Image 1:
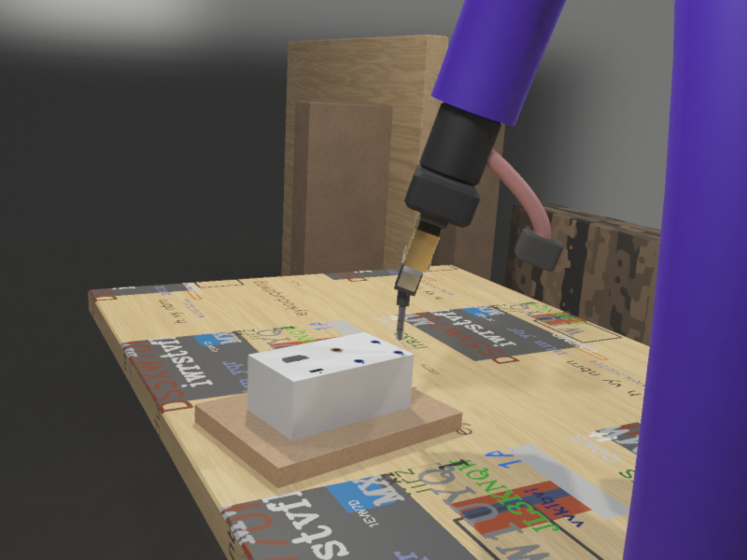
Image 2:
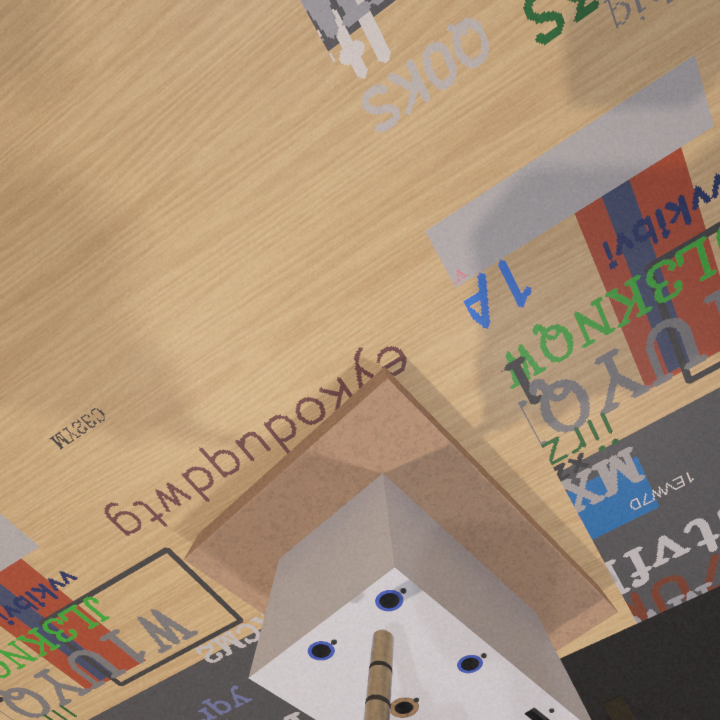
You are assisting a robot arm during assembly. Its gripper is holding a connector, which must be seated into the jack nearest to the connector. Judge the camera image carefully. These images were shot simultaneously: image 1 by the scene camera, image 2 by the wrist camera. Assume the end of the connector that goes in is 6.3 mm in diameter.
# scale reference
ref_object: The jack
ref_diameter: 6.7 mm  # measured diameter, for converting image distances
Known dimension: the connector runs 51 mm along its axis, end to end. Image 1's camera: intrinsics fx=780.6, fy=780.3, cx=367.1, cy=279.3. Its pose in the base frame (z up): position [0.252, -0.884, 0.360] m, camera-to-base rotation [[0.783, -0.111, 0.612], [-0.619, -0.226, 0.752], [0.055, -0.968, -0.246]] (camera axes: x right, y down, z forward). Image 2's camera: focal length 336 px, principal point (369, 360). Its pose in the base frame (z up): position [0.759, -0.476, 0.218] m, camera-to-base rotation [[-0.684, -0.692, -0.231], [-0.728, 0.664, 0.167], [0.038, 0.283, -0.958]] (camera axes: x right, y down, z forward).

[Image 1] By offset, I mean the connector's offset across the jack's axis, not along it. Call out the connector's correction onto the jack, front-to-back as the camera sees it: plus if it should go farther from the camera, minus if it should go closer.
-2.7 mm

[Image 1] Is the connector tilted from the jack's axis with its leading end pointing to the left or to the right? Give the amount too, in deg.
left, 2 degrees

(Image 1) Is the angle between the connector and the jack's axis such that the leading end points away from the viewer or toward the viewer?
toward

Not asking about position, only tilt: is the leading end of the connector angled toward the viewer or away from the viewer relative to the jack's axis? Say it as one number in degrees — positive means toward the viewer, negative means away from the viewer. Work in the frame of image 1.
9
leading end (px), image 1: (399, 340)
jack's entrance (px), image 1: (398, 352)
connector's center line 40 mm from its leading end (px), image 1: (403, 293)
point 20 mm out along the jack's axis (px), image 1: (399, 330)
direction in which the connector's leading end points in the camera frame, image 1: [-0.10, 0.99, 0.09]
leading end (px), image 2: (383, 634)
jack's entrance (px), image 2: (389, 600)
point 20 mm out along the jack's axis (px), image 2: (396, 672)
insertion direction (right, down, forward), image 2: [-0.04, -0.28, 0.96]
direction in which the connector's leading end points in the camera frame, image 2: [0.12, -0.25, 0.96]
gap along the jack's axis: 10.3 mm
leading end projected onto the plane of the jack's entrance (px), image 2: (381, 601)
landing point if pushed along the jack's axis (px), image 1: (398, 351)

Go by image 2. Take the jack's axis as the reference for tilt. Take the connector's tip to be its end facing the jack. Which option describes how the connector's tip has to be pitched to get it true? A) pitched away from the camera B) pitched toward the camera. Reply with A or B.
B

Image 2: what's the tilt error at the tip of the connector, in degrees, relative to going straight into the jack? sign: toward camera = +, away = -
-2°
